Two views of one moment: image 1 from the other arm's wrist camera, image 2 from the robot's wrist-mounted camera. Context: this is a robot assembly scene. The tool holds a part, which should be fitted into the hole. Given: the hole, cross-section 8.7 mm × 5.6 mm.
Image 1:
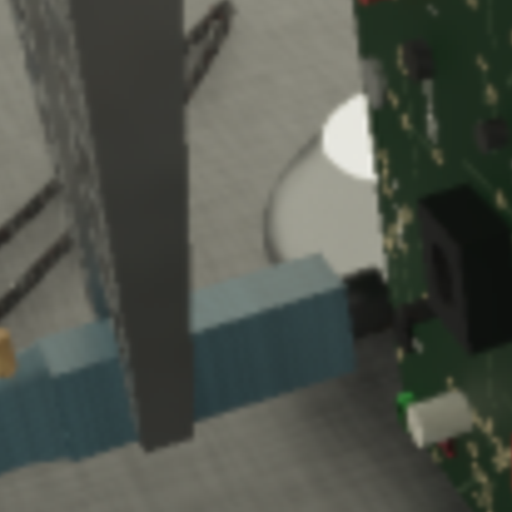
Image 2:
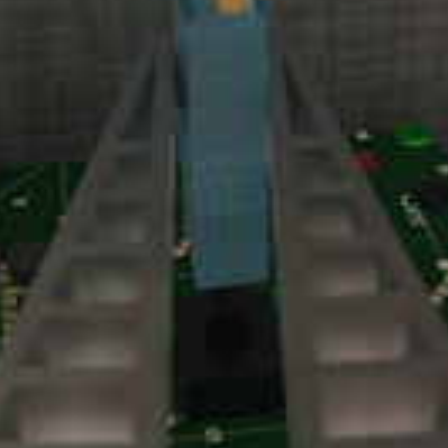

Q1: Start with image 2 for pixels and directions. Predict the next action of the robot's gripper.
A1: It's lined up and straight, so slide it straight in.
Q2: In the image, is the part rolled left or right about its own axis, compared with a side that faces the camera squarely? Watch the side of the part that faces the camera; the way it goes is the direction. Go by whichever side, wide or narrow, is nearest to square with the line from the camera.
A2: Right
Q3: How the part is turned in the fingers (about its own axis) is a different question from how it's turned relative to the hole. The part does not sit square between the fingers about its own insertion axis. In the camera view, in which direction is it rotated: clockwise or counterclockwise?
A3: Counterclockwise
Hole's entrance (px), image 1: (443, 277)
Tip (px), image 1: (383, 296)
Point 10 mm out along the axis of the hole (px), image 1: (364, 302)
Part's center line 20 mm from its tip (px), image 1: (222, 347)
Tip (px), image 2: (225, 289)
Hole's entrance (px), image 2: (227, 335)
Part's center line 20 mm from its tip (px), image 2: (222, 152)
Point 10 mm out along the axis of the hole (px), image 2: (225, 274)
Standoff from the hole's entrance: 7.6 mm
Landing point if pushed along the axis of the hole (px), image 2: (227, 335)
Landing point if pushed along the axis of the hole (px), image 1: (443, 278)
